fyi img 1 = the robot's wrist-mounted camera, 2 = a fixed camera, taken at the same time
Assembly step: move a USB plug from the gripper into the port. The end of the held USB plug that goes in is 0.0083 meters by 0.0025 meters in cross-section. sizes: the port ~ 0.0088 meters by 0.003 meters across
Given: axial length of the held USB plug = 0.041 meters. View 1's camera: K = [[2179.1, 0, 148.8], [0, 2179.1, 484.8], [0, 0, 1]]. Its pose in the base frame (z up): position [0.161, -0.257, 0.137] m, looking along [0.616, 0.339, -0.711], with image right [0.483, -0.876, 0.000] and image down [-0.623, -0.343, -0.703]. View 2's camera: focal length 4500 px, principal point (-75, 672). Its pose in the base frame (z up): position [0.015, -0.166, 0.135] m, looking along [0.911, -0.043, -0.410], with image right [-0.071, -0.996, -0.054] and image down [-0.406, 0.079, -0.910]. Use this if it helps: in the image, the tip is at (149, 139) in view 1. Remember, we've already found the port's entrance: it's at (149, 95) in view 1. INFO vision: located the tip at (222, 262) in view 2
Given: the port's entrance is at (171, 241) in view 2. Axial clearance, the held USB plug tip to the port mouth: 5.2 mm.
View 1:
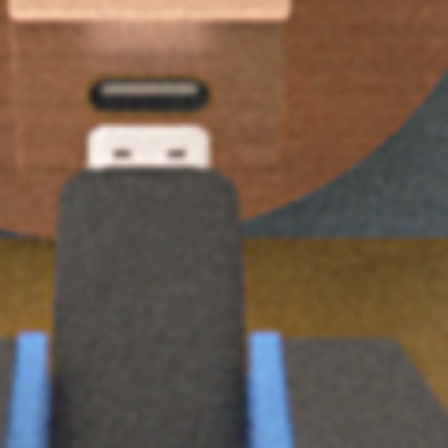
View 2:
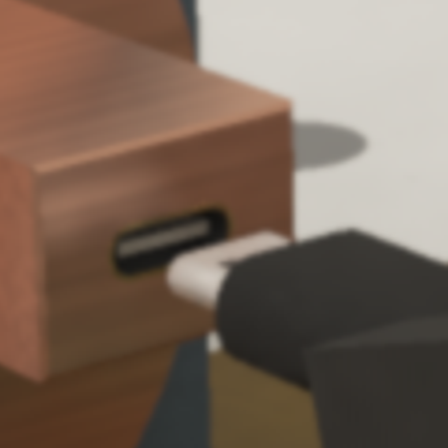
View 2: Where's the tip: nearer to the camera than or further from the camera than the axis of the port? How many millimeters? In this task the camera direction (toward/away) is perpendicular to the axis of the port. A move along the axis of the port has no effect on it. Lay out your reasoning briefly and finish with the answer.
View 2: tip at (222, 262), port at (171, 241)
View 1: tip at (149, 139), port at (149, 95)
Let g be the gap along the axis, d the offset away from view 2's camera, and s the offset downward in view 2
s ≈ 0.0 mm
In view 2 it looks 3.3 mm out along the axis: 0.63 g + 0.77 d = 3.3
In view 1 it looks 0.0 mm across the axis (right is positive): 0.86 d - 0.51 s = 0.0
Solving: g = 5.2 mm, d = 0.0 mm
=> 0.0 mm
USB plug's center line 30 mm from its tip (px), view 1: (149, 440)
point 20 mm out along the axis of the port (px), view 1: (149, 277)
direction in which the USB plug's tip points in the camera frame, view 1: [0.00, -0.71, 0.70]
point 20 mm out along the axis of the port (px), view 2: (376, 326)
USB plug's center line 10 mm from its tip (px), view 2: (324, 305)
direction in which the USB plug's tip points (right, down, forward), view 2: [-0.54, -0.32, 0.78]
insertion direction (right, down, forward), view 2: [-0.54, -0.32, 0.78]
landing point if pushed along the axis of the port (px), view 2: (171, 241)
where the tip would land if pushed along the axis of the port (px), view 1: (149, 95)
